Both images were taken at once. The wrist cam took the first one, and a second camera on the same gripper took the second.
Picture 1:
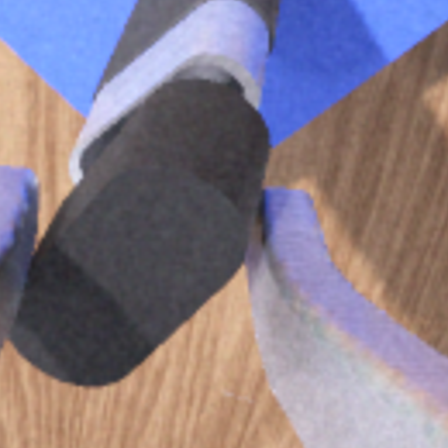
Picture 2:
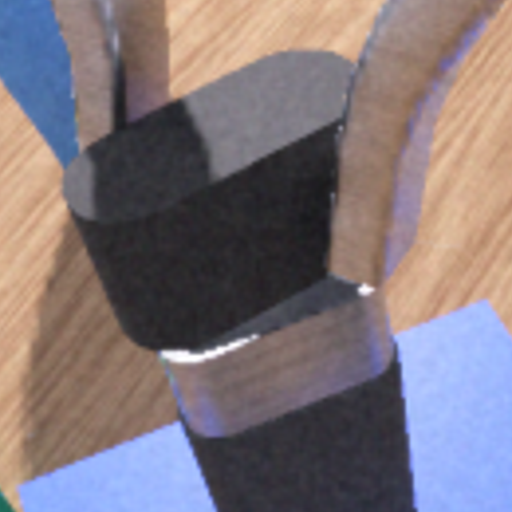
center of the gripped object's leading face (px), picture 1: [157, 189]
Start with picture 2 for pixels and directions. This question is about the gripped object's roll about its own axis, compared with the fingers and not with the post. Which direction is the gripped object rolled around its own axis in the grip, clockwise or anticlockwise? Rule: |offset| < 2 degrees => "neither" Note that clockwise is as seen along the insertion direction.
clockwise
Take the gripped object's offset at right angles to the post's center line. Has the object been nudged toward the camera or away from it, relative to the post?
Toward it
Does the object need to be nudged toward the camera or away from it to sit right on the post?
Away from it
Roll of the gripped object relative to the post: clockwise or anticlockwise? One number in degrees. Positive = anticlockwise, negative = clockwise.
10
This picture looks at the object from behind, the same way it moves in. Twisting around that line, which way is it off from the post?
Counterclockwise.
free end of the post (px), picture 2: [266, 296]
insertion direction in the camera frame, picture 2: [0.28, 0.53, 0.80]
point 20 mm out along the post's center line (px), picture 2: [235, 183]
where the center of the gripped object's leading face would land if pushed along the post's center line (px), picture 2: [267, 311]
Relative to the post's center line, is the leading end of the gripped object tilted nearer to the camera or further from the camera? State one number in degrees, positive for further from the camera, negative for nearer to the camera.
-4
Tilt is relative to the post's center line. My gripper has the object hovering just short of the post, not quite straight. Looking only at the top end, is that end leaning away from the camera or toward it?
Away from the camera.
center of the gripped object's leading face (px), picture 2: [253, 262]
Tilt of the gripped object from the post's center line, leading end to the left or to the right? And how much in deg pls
right, 1 degree
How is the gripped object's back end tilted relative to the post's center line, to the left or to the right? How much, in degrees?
left, 1 degree
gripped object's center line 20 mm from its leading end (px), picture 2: [215, 132]
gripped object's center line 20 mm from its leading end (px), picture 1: [117, 284]
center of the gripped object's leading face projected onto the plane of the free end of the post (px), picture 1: [168, 150]
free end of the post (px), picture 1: [160, 135]
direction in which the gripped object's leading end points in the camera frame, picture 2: [0.29, 0.58, 0.76]
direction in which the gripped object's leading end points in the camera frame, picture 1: [0.21, -0.43, 0.88]
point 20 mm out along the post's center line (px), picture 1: [131, 225]
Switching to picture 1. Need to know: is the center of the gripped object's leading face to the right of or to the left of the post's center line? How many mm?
right, 2 mm
